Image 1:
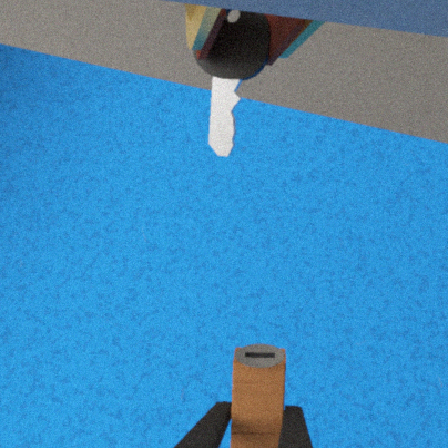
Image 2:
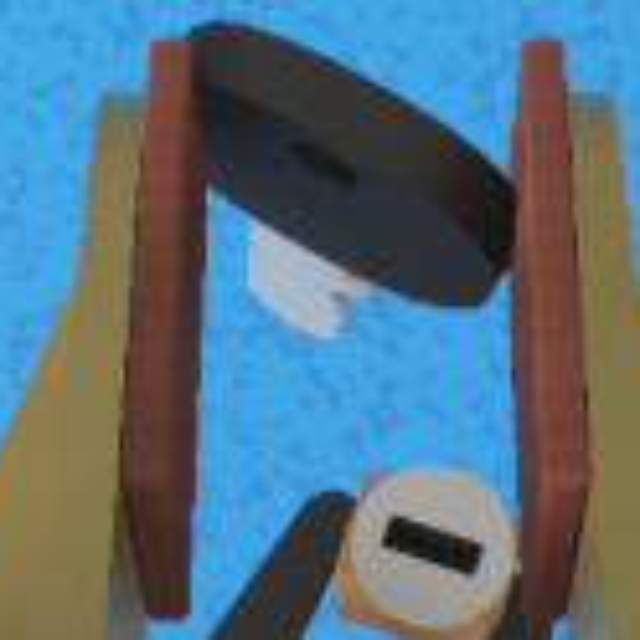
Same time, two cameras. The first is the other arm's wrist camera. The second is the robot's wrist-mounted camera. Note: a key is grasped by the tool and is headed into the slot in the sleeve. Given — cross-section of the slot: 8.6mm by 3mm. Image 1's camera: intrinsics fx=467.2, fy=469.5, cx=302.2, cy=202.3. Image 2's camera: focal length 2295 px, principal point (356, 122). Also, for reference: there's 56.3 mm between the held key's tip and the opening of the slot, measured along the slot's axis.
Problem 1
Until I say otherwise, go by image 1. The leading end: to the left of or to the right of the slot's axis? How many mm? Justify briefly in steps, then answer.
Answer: Leading end at (224, 155), slot at (260, 355)
Gap along the axis ≈ 56.3 mm
Pushed straight in, it lands at (218, 350)
Its miss has a component of 41.4 px to the left
Scale that way ≈ 3.48 px/mm
Offset = 41.4 / 3.48 = 11.9 mm
Final answer: Left, 11.9 mm

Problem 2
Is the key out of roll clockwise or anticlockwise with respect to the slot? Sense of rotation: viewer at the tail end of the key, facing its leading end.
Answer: Clockwise

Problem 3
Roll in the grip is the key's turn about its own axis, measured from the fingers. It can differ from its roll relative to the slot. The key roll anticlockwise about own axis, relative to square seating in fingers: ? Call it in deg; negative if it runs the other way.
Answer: -29

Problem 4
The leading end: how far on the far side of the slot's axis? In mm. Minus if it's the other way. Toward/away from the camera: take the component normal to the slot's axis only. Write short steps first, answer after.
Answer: Leading end at (224, 155), slot at (260, 355)
Gap along the axis ≈ 56.3 mm
Pushed straight in, it lands at (218, 350)
Its miss has a component of 4.8 px further from the camera
Scale that way ≈ 1.64 px/mm
Offset = 4.8 / 1.64 = 2.9 mm
Final answer: 2.9

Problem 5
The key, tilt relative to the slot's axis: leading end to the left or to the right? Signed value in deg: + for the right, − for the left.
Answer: -2

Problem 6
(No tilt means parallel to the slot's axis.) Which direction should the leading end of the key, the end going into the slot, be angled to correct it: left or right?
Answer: right

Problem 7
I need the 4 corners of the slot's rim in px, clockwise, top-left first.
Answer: (245, 352), (275, 353), (275, 358), (244, 357)

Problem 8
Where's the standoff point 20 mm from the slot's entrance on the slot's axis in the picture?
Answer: (262, 288)

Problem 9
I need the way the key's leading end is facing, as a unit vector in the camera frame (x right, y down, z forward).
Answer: [-0.09, 0.98, 0.15]

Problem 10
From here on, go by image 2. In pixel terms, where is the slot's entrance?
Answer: (432, 545)

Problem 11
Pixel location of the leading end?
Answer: (312, 312)

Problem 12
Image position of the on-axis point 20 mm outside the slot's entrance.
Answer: (446, 505)

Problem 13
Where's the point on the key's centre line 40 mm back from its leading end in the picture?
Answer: (346, 110)

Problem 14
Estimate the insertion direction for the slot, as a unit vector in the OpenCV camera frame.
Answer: [-0.02, 0.34, 0.94]

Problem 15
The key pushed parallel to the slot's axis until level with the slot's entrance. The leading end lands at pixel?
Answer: (310, 476)
